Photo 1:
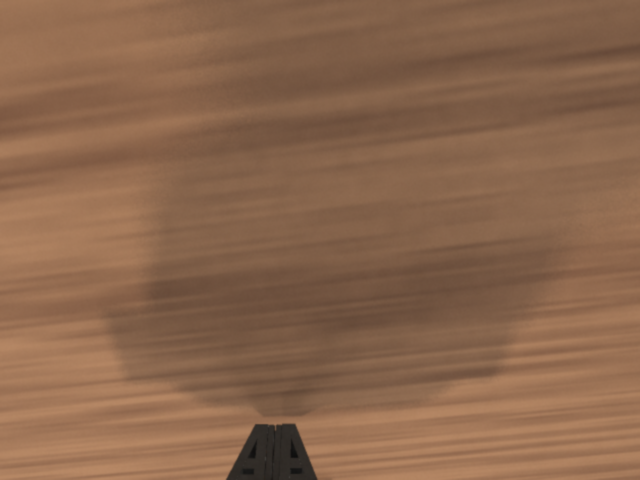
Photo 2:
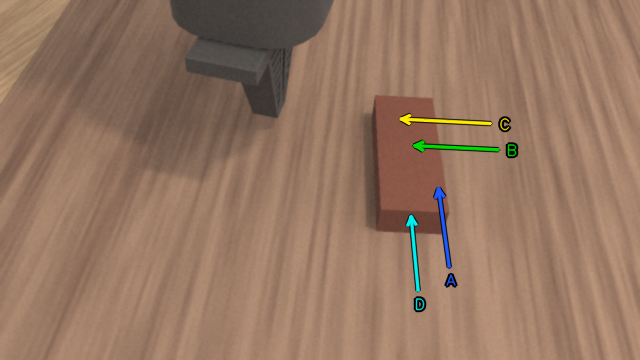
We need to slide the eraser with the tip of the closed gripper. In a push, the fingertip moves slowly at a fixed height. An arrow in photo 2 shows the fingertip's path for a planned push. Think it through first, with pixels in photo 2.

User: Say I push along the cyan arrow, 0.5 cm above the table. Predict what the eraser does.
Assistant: Center of mass: (406, 160)
Path: (418, 290) to (411, 216)
The line of the push goes through the center of mass.
That leaves almost no lever to turn it.
Answer: It slides along with almost no turn.
